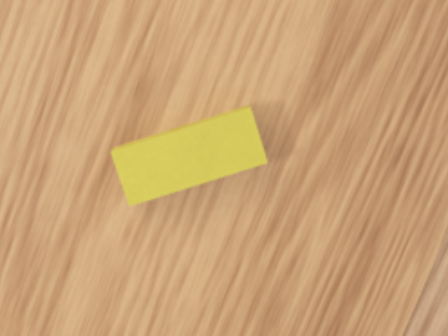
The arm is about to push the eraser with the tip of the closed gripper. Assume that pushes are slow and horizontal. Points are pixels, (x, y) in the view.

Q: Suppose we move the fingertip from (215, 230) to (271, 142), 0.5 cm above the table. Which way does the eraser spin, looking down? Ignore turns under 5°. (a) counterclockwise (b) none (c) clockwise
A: a
